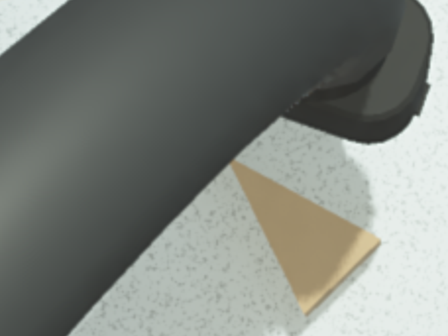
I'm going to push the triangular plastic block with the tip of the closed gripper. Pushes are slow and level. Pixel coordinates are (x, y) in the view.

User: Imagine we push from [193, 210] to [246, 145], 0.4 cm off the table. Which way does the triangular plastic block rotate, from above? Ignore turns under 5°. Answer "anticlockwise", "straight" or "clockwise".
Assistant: clockwise
